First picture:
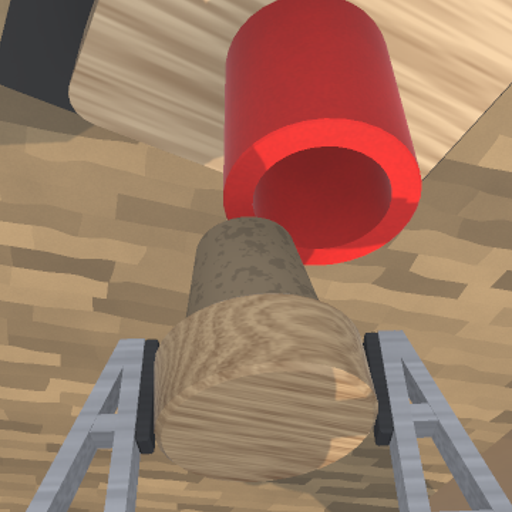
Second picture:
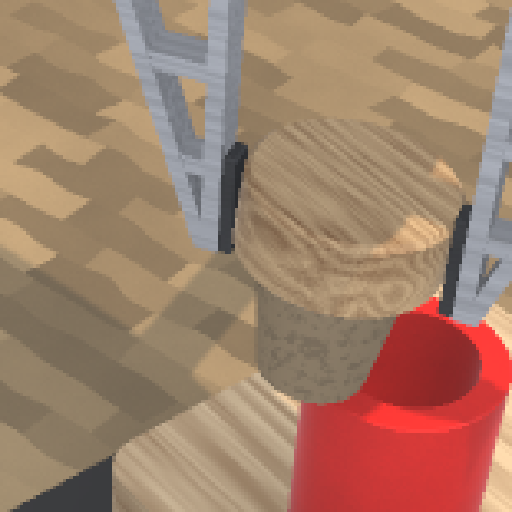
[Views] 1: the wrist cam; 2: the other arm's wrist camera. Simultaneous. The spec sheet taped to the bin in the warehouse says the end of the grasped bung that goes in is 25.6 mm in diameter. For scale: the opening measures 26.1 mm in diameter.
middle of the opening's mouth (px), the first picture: (322, 201)
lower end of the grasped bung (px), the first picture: (245, 253)
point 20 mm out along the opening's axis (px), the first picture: (332, 283)
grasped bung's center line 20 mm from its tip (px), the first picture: (255, 332)
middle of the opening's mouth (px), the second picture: (409, 358)
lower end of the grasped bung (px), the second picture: (311, 365)
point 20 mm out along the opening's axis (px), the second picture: (424, 271)
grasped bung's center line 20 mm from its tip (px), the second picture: (332, 277)
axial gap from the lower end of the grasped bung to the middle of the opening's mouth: 2.1 mm
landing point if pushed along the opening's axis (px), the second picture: (310, 374)
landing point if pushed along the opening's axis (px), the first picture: (245, 245)

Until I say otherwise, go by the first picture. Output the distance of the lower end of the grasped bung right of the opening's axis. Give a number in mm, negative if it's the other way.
-15.4

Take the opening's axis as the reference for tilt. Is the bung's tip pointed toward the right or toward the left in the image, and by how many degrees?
Toward the left, 5.0°

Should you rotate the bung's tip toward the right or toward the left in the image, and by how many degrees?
Toward the right, 5.0°

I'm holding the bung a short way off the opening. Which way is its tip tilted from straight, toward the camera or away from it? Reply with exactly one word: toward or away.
away

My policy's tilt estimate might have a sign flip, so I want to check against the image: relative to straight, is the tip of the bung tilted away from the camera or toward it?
The tip is tilted away from the camera.

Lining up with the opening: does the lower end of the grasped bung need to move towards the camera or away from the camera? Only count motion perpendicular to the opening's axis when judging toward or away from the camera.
towards

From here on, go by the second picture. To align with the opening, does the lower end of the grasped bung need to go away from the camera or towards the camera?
away

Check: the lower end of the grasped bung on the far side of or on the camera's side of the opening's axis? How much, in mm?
7.9 mm to the camera's side
